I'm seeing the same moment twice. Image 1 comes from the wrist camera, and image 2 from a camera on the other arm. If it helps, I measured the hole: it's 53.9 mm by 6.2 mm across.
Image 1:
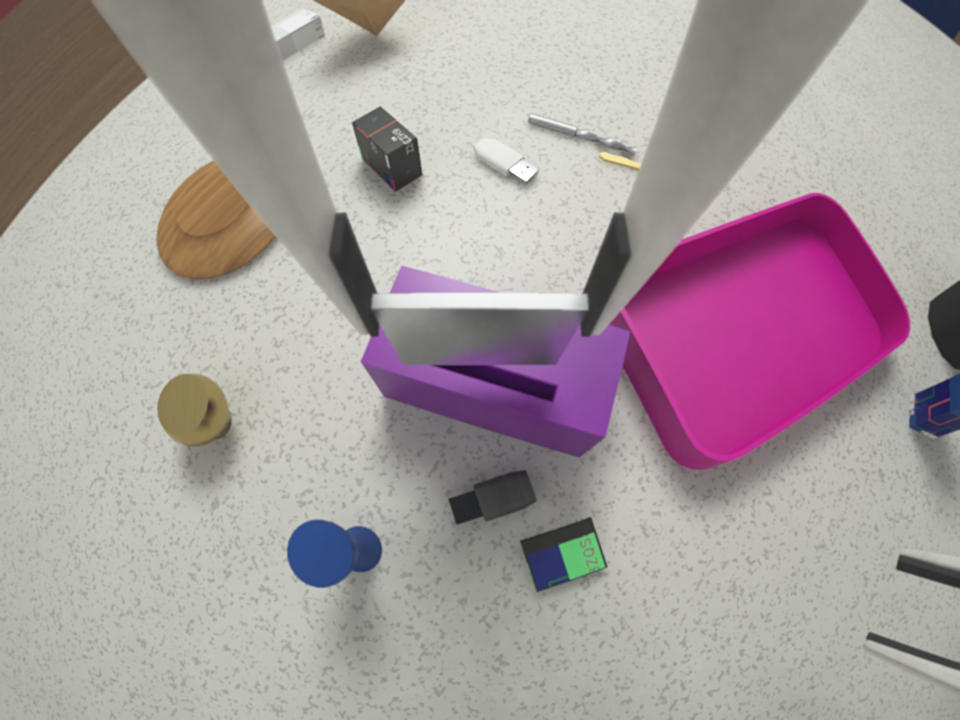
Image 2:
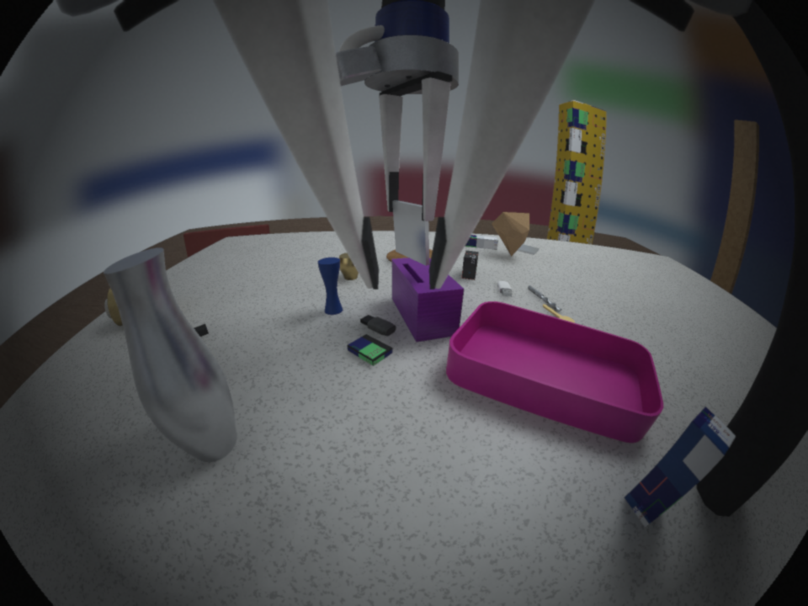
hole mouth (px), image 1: (484, 372)
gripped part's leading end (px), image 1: (479, 359)
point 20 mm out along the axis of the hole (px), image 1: (485, 353)
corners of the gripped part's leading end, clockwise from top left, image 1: (403, 353), (555, 353), (555, 365), (403, 365)
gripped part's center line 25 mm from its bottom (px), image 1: (479, 337)
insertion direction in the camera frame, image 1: [0.00, 0.33, 0.94]
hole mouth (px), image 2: (412, 272)
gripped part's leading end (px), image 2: (411, 257)
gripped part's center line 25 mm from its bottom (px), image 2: (410, 233)
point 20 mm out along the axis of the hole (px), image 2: (412, 253)
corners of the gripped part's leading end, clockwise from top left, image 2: (395, 251), (399, 250), (429, 264), (426, 265)
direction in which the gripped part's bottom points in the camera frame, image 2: [0.05, 0.87, 0.50]
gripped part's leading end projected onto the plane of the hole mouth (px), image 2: (411, 271)
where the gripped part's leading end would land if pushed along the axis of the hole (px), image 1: (479, 372)
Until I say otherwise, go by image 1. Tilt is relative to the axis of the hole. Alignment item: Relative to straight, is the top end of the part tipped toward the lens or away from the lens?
The top end is tipped 5° toward the lens.
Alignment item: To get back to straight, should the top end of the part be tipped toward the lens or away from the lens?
The top end should be tipped 5° away from the lens.
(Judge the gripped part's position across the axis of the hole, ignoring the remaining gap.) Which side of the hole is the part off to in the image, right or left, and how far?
Left, 1.8 mm
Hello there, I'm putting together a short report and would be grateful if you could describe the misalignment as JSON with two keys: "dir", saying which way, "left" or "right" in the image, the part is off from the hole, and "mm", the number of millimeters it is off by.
{"dir": "left", "mm": 1.8}
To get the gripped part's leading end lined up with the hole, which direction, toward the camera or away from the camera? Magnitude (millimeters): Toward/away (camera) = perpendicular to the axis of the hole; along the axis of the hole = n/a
0.2 mm away
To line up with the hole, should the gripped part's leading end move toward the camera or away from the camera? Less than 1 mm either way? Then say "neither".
neither
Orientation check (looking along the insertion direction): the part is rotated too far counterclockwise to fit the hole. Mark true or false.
True
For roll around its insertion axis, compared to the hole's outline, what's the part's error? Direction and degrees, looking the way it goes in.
Counterclockwise 18°
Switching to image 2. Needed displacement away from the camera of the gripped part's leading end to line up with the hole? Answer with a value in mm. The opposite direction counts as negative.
-1.3
